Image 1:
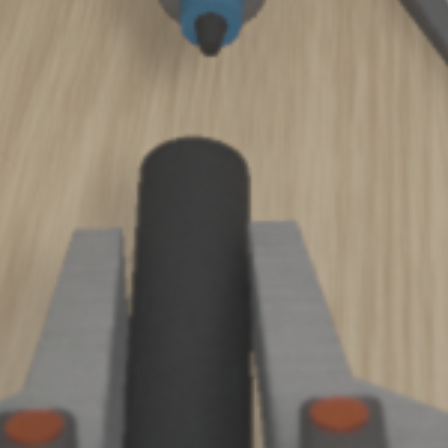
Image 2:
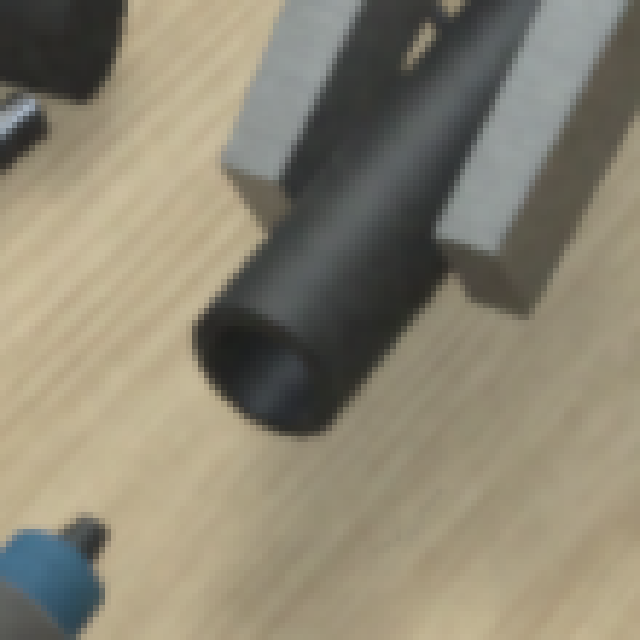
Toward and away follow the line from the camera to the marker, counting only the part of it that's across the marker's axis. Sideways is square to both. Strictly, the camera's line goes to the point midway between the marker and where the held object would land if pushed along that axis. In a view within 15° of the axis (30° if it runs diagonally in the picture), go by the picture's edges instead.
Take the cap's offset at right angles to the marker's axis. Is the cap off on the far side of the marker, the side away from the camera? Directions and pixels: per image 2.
Yes
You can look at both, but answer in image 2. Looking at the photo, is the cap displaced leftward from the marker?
No
